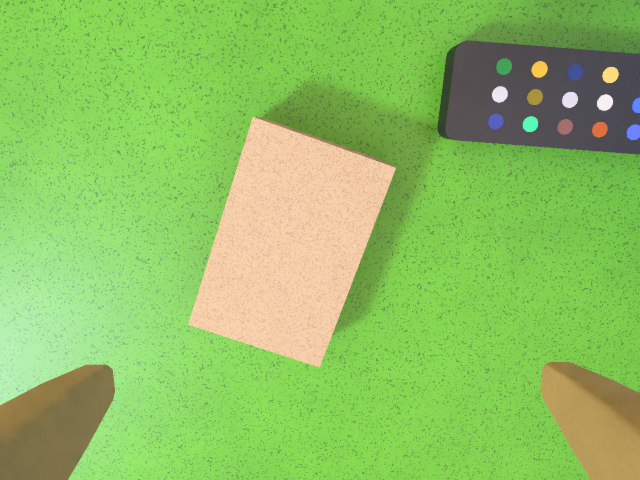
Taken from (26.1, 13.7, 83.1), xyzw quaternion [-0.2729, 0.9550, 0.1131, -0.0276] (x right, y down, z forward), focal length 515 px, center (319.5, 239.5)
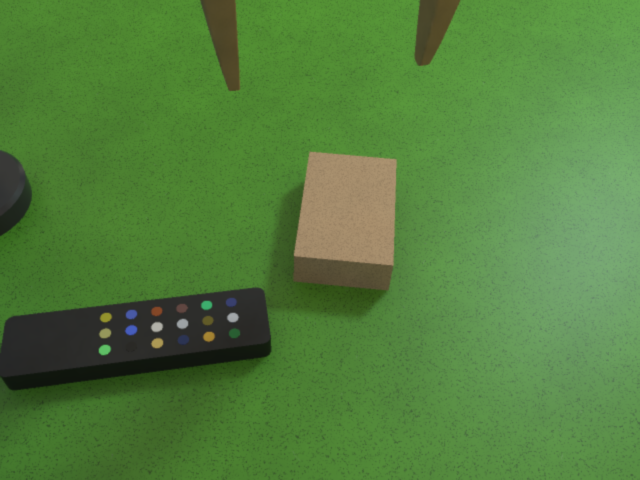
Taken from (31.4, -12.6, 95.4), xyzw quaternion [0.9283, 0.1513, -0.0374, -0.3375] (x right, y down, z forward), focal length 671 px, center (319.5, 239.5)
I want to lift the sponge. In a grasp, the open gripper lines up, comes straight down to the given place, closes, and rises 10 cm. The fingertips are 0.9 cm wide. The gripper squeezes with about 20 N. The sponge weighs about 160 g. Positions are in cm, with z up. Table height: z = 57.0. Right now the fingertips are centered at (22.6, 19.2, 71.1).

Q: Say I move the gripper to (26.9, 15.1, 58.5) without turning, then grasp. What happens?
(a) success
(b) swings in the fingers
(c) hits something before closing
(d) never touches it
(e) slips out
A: e

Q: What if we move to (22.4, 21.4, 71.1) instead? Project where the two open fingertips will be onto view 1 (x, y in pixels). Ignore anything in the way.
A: (83, 449) and (496, 447)

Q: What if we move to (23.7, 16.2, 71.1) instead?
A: (126, 262) and (579, 259)

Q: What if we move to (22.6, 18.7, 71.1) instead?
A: (124, 364) and (555, 362)

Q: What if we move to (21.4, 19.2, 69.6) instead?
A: (170, 373) and (552, 372)

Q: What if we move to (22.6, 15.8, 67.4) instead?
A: (209, 238) and (559, 235)

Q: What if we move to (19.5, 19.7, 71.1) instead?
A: (210, 450) and (625, 449)

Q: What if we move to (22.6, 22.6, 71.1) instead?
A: (56, 478) and (463, 477)

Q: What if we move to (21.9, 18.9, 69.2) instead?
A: (163, 353) and (538, 351)
